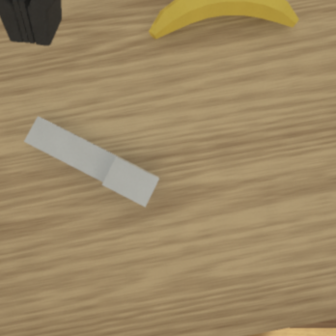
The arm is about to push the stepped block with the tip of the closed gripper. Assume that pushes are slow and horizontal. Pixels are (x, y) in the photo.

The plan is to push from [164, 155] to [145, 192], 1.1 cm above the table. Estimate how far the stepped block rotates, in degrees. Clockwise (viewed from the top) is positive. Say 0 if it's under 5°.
23
